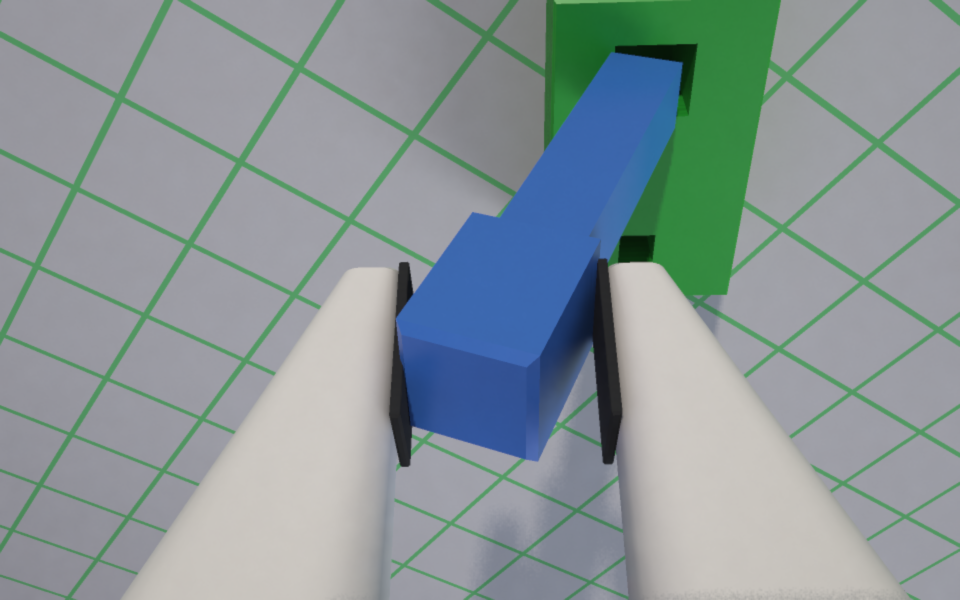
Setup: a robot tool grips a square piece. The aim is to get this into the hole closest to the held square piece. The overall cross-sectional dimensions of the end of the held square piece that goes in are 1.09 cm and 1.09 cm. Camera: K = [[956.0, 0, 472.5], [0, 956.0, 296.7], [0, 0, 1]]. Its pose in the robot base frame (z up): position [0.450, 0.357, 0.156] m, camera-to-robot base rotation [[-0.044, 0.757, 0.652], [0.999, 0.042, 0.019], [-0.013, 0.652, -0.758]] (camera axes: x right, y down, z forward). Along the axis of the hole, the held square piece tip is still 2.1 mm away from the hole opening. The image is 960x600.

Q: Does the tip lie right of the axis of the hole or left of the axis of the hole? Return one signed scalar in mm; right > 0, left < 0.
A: -1.6
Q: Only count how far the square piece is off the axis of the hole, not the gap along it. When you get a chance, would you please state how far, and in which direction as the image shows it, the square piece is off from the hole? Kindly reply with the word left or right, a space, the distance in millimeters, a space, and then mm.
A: left 1.6 mm
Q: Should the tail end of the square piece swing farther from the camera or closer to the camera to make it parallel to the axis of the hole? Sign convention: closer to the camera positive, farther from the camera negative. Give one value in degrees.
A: -8
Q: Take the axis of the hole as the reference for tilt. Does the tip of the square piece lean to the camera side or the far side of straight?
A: It leans to the far side, by 8°.
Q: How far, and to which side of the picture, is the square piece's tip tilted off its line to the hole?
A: 20° to the right
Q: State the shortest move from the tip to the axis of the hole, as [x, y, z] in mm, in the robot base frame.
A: [-0.2, 1.6, 0.0]
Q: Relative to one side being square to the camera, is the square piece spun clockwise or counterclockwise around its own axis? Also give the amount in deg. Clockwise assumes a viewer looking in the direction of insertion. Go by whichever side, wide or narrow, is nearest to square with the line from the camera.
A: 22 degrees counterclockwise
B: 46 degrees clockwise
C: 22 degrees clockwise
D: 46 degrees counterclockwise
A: A
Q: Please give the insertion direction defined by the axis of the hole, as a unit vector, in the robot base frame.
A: [0.00, 0.00, -1.00]
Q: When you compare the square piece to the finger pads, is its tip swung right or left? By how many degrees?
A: 22 degrees right
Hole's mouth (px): (652, 81)
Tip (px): (644, 89)
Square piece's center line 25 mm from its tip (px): (596, 171)
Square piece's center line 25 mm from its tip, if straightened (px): (666, 180)
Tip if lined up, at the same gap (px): (654, 88)
